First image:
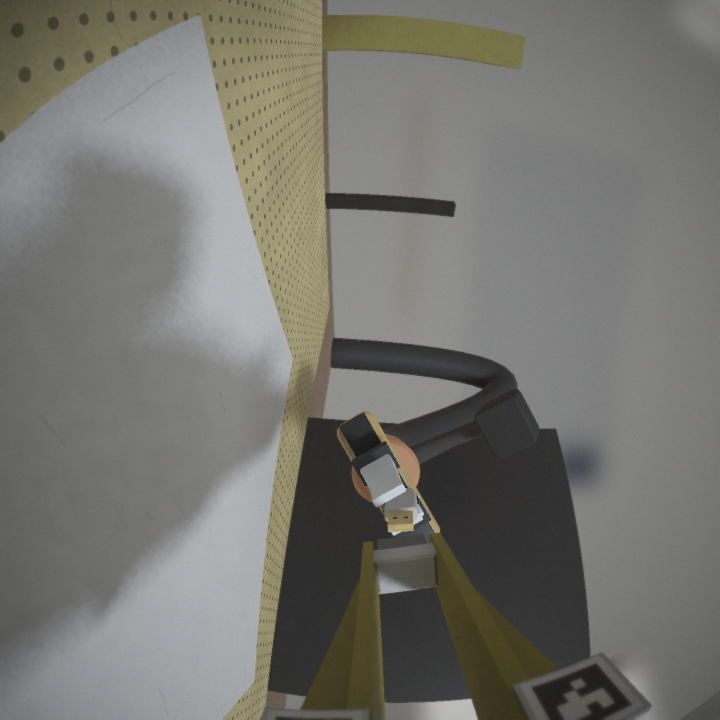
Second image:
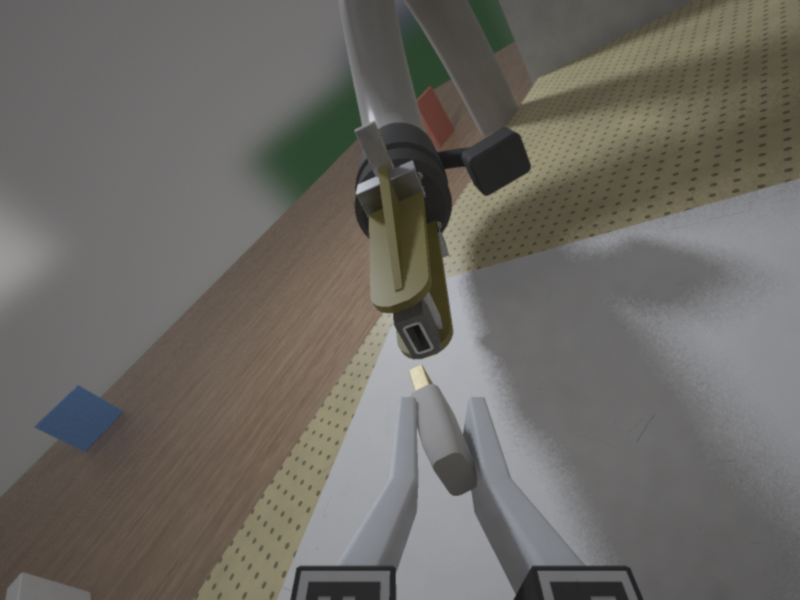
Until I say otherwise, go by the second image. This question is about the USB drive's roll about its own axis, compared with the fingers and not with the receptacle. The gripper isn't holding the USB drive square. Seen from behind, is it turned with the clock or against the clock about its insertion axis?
It's turned against the clock.
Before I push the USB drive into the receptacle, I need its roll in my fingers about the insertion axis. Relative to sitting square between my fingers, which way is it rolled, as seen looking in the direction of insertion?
Counterclockwise
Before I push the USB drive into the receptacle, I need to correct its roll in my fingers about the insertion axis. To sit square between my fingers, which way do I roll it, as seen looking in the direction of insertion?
Clockwise
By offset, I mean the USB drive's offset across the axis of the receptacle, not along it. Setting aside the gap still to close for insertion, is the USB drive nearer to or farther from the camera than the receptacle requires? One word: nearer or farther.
nearer
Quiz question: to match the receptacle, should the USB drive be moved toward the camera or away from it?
Away from it
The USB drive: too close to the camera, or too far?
Too close
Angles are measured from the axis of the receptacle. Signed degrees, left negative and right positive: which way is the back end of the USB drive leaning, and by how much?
+8°
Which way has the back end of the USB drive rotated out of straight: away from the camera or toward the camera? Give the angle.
Toward the camera, 10°
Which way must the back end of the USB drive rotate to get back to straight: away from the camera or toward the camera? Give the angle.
Away from the camera, 10°
